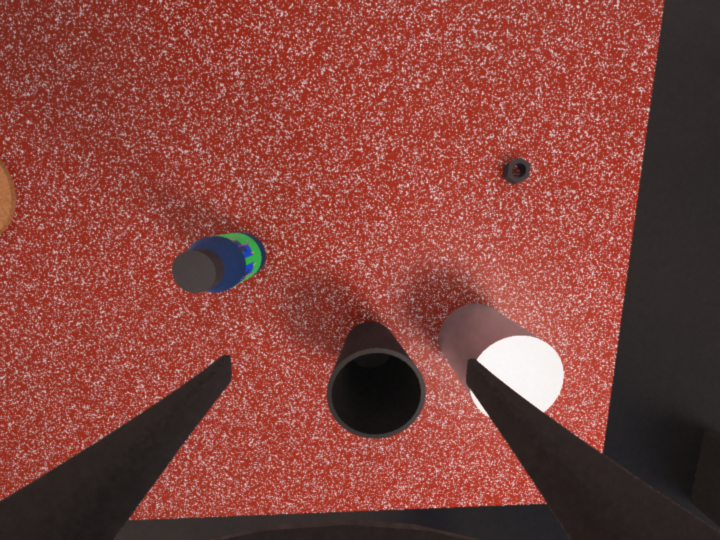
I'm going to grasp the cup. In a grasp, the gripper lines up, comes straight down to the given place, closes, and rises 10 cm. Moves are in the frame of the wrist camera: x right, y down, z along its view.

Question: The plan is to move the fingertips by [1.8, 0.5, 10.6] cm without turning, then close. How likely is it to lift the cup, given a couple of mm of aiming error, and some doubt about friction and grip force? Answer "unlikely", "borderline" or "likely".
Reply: unlikely

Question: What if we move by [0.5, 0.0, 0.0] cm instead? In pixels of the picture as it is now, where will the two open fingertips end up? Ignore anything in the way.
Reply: [242, 367] and [477, 370]

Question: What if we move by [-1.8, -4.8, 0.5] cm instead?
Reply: [196, 257] and [424, 262]

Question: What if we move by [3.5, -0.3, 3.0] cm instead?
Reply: [319, 343] and [510, 346]

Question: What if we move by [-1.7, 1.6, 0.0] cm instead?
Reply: [193, 403] and [429, 405]
